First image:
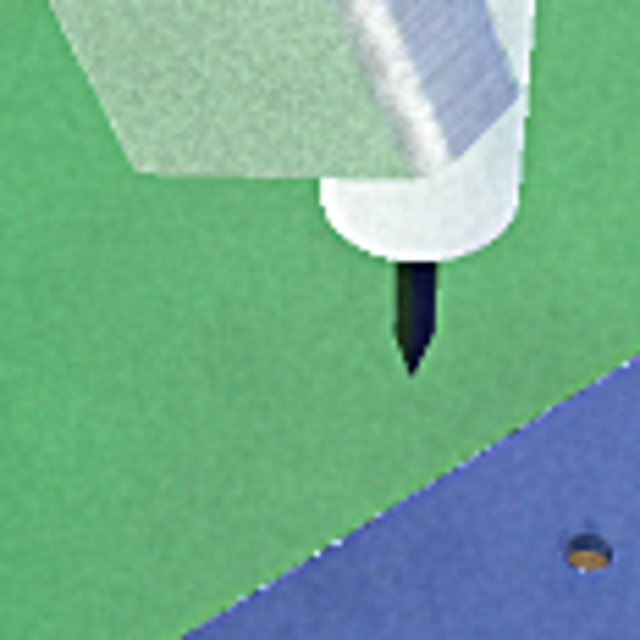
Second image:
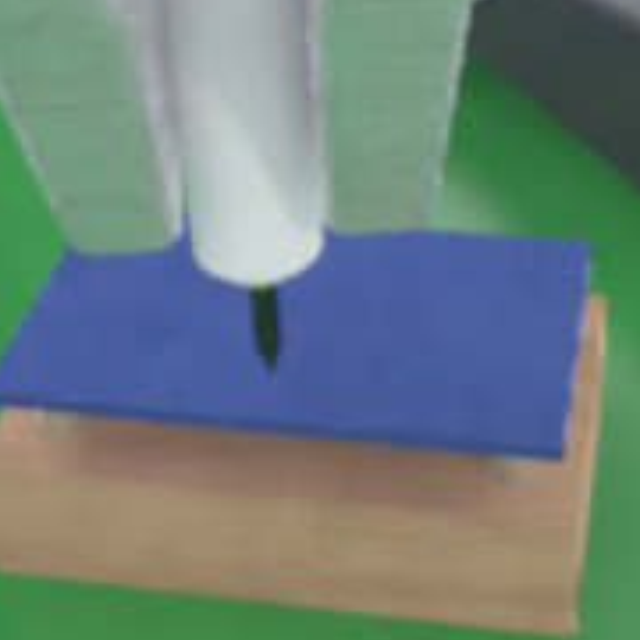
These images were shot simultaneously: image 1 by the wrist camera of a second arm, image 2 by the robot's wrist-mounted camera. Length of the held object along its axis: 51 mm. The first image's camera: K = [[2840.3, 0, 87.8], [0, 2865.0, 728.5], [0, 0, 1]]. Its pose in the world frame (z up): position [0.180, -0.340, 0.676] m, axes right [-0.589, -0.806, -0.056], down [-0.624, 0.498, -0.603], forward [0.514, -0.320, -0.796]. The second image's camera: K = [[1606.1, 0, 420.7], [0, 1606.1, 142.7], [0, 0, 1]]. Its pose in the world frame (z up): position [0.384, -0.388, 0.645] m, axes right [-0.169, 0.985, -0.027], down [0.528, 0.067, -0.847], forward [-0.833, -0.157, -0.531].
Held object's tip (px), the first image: [411, 374]
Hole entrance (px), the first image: [589, 545]
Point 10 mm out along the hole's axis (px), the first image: [603, 435]
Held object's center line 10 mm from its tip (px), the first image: [417, 255]
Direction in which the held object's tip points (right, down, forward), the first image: [0.06, 0.60, 0.80]
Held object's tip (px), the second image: [271, 372]
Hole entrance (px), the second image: [269, 346]
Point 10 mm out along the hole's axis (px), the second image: [261, 268]
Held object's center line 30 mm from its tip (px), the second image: [244, 96]
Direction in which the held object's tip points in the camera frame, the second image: [0.03, 0.85, 0.53]
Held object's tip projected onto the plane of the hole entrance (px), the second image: [277, 434]
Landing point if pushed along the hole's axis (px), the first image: [407, 457]
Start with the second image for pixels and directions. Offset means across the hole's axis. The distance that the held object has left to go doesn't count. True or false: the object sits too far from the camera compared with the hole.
False
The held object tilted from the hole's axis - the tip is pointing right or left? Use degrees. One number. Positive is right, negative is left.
0
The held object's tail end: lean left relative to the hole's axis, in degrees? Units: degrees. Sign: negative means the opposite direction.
0
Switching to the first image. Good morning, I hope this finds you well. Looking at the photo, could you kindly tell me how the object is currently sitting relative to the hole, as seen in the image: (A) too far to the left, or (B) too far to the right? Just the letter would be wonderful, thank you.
A
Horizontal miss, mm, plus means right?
-11.9 mm
